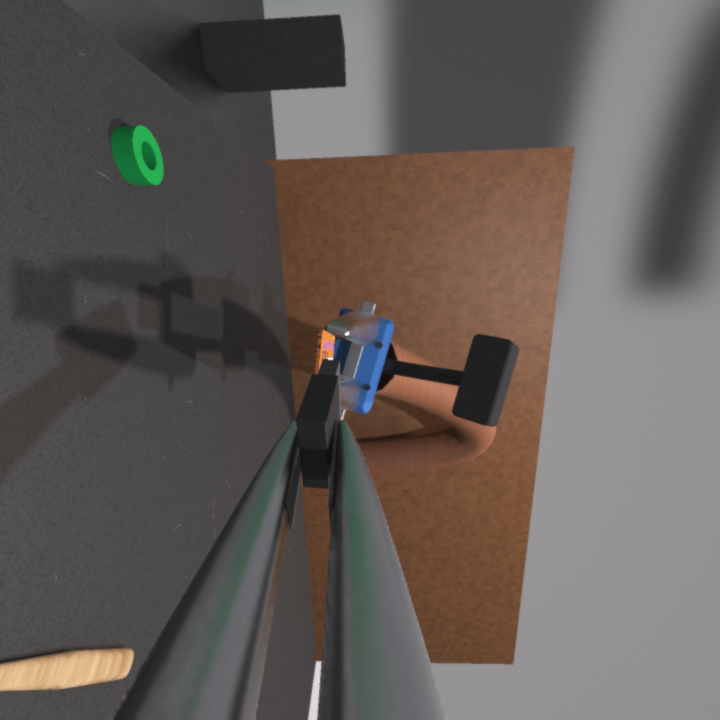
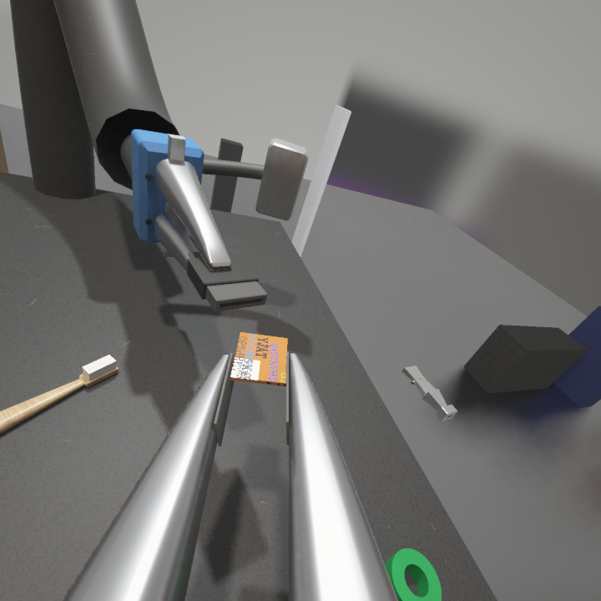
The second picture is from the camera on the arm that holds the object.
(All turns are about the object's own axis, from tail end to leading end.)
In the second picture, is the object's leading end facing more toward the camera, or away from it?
away
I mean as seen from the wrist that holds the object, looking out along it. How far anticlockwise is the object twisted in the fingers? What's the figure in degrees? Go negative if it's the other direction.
-10
